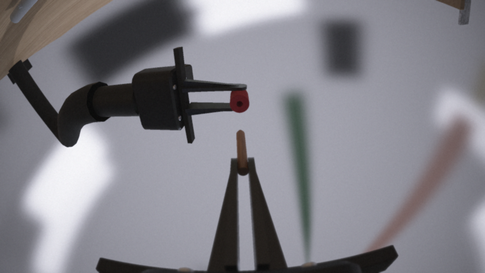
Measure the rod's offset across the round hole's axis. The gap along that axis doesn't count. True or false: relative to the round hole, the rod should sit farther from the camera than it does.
True

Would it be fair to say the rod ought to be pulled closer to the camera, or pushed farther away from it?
pushed
